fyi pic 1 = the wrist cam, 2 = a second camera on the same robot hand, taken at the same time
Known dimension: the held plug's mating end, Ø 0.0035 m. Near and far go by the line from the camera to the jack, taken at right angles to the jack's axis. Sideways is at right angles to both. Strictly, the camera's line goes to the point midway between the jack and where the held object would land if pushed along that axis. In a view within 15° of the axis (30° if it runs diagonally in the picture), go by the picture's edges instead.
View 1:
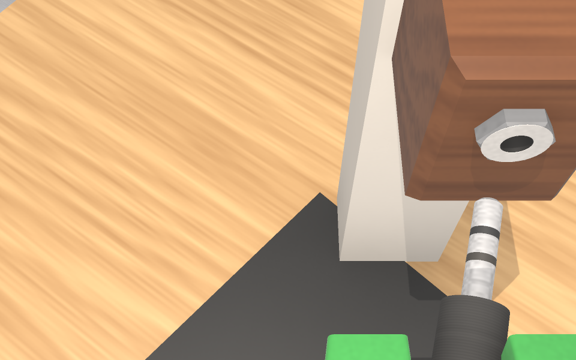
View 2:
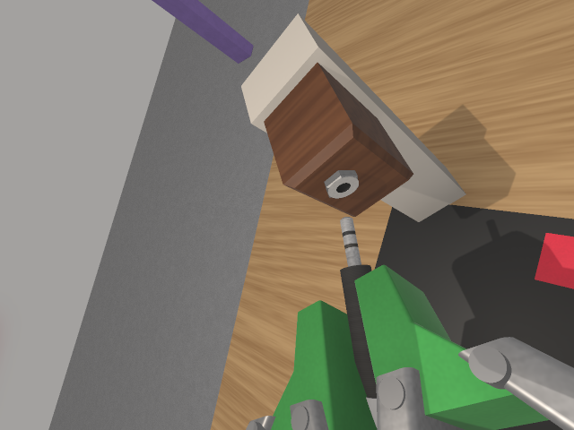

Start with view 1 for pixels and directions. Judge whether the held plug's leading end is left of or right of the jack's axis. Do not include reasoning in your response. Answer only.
left
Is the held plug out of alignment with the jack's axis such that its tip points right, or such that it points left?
right
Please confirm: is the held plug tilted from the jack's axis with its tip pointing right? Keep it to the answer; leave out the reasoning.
yes
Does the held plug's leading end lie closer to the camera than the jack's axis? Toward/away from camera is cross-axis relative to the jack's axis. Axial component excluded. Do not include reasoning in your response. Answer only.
no
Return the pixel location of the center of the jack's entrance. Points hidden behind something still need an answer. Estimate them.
(516, 144)
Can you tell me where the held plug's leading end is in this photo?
(489, 201)
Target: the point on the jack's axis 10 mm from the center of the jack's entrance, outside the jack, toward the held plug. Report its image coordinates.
(530, 214)
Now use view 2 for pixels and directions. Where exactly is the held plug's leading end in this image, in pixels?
(346, 218)
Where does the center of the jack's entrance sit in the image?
(343, 187)
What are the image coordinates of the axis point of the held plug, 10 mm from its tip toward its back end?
(352, 253)
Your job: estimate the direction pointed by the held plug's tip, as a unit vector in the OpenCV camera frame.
[-0.09, -0.92, 0.38]
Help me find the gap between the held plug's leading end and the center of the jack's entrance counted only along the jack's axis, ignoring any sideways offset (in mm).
7.1
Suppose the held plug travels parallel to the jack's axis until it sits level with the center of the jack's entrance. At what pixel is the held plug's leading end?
(337, 198)
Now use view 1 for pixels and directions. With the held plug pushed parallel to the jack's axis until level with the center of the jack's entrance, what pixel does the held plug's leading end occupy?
(481, 153)
